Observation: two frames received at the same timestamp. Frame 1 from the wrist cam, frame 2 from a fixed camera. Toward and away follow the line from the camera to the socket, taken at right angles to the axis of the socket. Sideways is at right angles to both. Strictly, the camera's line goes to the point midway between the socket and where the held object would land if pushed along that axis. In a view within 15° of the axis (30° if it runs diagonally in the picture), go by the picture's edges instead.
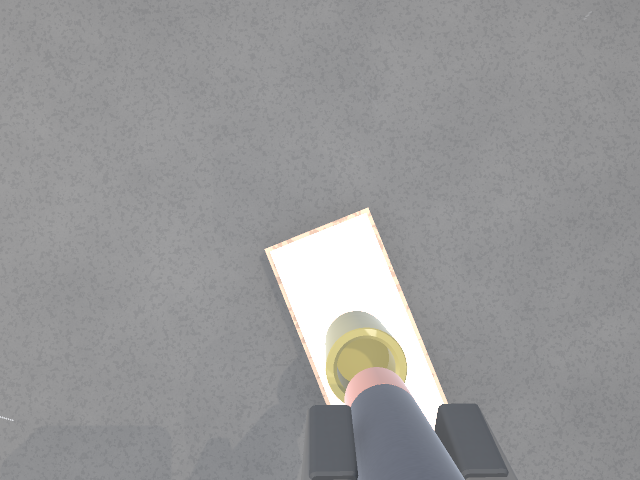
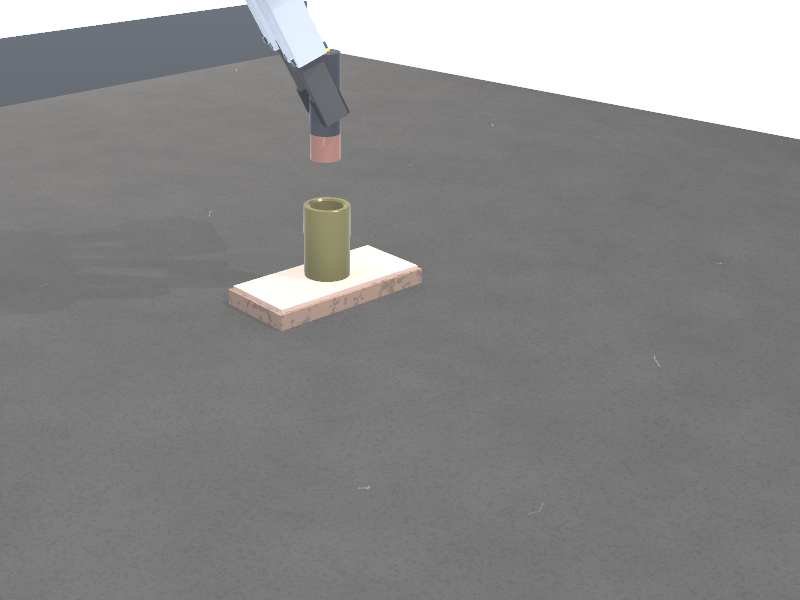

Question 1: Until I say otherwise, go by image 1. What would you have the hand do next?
It's lined up and straight, so slide it straight in.
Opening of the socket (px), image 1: (366, 368)
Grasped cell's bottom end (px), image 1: (376, 398)
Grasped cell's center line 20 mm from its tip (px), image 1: (386, 427)
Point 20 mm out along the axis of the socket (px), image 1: (373, 386)
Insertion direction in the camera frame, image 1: [-0.01, 0.03, 1.00]
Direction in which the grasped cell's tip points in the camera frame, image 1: [-0.01, 0.03, 1.00]
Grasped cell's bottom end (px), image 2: (325, 159)
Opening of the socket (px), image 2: (326, 204)
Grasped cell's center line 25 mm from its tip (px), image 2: (325, 118)
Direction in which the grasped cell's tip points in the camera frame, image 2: [-0.02, 0.92, 0.40]
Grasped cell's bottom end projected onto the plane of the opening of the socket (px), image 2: (325, 204)
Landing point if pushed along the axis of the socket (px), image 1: (366, 371)
